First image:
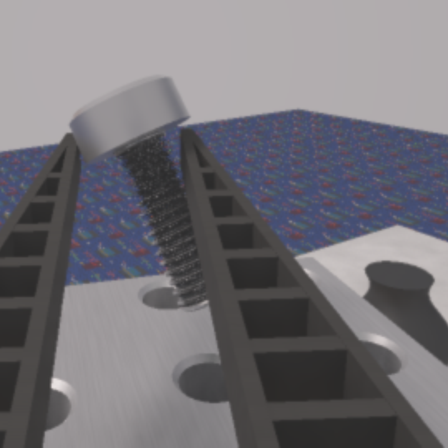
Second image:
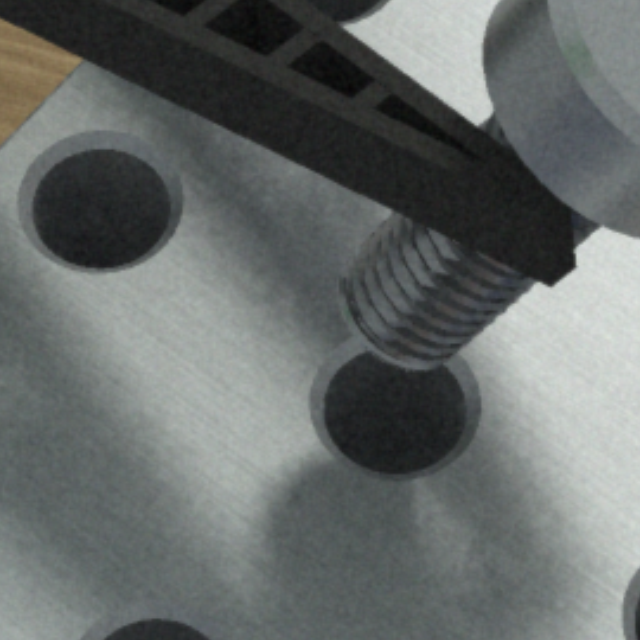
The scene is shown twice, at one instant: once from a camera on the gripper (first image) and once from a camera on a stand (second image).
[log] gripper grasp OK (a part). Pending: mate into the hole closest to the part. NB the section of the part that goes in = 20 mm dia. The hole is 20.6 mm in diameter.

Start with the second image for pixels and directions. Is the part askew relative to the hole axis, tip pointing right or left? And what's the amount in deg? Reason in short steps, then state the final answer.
Tip at [397, 310]
50 mm back along its center line: [602, 116]
If it were straight, that would be at [413, 107]
The difference has a component of 191.6 px right
At about 8.29 px/mm, that's 191.6 / 8.29 = 23.1 mm
Its top leans asin(23.1 / 50) = 28° that way, so its tip points left
Final answer: left, 28°
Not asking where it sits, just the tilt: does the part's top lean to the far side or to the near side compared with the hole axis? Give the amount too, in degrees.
far side, 6°
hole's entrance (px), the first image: [210, 376]
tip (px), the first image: [209, 298]
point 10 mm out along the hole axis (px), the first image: [210, 345]
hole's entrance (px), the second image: [395, 403]
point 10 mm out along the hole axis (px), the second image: [398, 370]
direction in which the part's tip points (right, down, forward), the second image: [-0.46, 0.42, 0.78]
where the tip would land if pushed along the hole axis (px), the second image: [390, 398]
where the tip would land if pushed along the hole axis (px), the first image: [211, 378]
